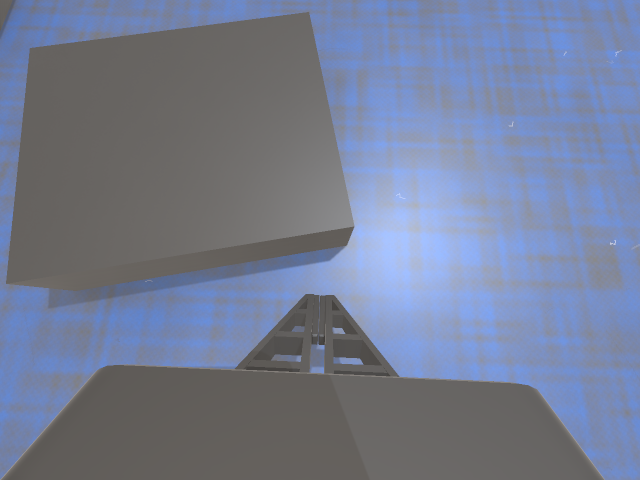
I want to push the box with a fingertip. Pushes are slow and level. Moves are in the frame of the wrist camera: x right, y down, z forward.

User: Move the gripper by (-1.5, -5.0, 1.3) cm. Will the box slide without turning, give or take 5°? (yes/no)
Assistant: no
